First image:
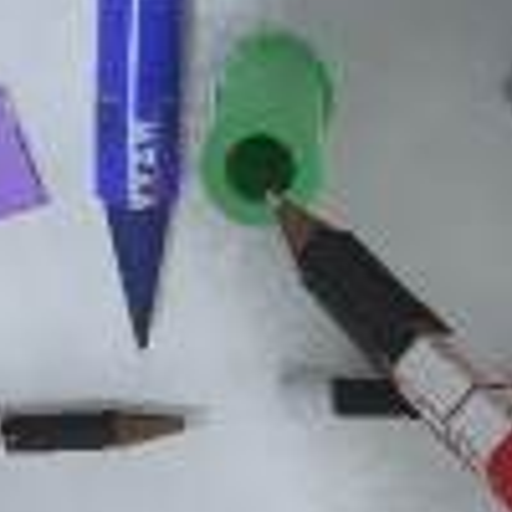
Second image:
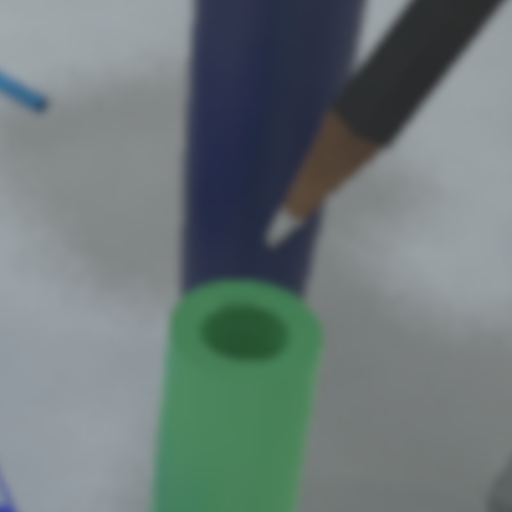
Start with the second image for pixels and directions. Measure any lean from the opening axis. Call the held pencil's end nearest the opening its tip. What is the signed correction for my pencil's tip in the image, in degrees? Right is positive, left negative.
26°
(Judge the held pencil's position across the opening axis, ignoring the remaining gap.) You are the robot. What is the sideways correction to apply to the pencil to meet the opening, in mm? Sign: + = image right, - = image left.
-1.3 mm
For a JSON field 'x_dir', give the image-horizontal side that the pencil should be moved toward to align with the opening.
left
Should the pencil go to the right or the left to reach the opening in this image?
The left
